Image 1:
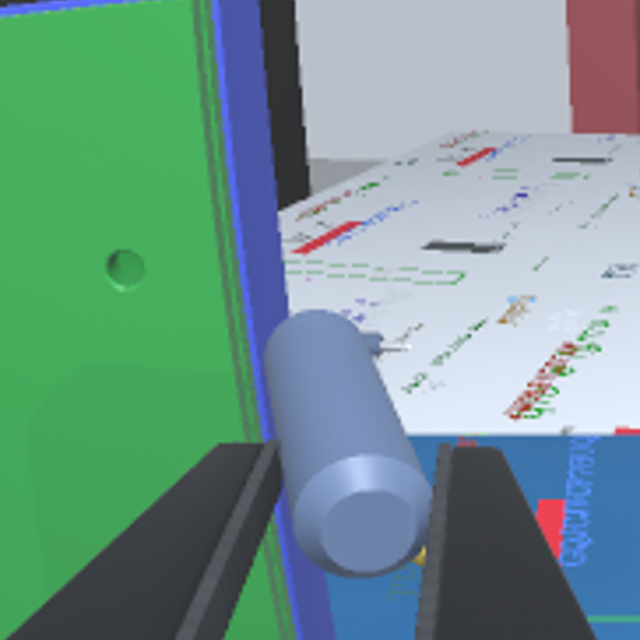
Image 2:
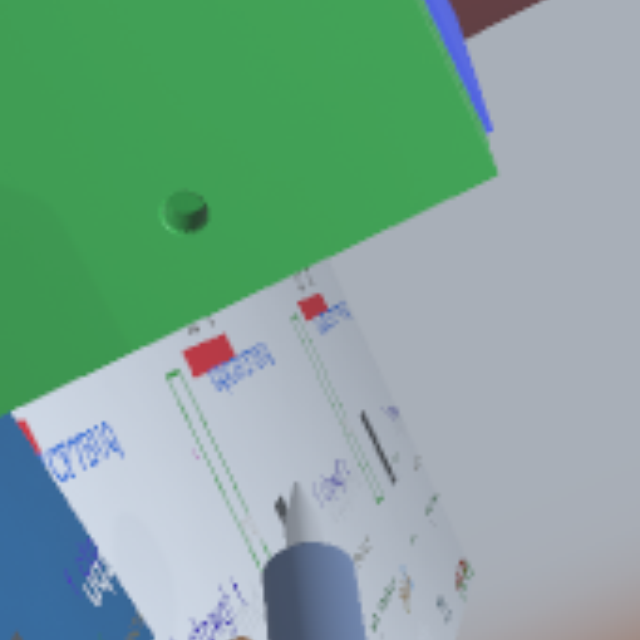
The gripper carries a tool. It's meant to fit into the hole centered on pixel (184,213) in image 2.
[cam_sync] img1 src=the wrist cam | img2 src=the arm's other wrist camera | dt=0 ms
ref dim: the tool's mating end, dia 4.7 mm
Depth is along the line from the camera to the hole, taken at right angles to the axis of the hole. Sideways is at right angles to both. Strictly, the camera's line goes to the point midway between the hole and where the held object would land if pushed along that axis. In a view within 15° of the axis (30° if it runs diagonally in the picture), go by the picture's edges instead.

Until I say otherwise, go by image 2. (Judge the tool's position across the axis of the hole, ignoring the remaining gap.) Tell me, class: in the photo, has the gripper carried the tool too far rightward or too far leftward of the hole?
It has carried it too far rightward.

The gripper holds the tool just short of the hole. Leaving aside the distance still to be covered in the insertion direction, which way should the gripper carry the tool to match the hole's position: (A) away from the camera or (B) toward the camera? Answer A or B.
B

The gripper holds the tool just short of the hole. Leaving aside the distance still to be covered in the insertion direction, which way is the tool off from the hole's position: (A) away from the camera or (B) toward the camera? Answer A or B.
A

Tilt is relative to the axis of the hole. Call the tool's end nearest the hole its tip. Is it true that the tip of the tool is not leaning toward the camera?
No

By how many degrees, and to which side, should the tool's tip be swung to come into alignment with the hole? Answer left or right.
5 degrees, right

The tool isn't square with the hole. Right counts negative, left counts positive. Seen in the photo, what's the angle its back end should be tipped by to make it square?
5°
